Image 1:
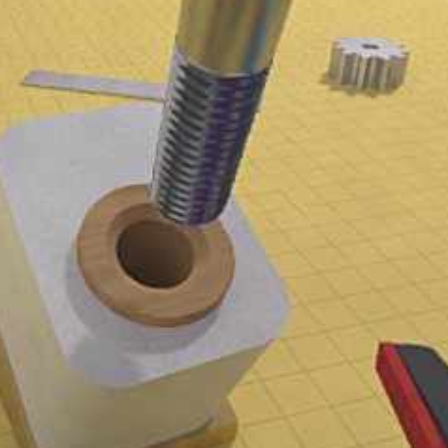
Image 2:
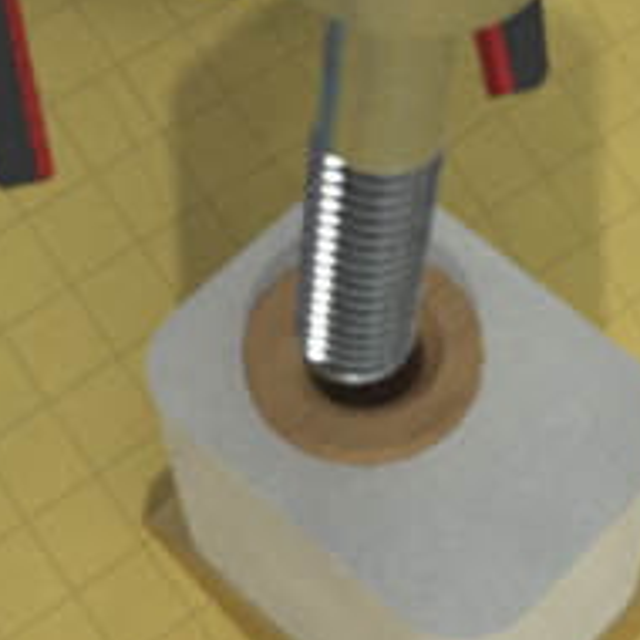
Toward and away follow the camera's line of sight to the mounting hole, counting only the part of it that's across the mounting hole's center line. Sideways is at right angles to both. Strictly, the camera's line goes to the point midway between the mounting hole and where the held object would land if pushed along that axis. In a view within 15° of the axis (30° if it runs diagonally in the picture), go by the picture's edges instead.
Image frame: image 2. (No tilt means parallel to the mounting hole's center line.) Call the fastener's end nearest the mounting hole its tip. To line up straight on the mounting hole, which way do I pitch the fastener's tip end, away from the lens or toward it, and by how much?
Away from the lens, 5°
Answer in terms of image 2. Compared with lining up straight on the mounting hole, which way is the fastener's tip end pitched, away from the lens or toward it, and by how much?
Toward the lens, 5°
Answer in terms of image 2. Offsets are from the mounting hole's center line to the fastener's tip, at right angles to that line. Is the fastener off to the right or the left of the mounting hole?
It's off to the left.
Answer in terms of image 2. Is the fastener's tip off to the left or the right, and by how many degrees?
The left, 6°
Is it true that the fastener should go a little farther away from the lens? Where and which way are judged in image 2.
Yes
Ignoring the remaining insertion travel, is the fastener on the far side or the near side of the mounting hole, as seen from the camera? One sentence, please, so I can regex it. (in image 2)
It is on the near side.
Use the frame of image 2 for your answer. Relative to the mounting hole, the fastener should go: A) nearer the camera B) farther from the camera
B
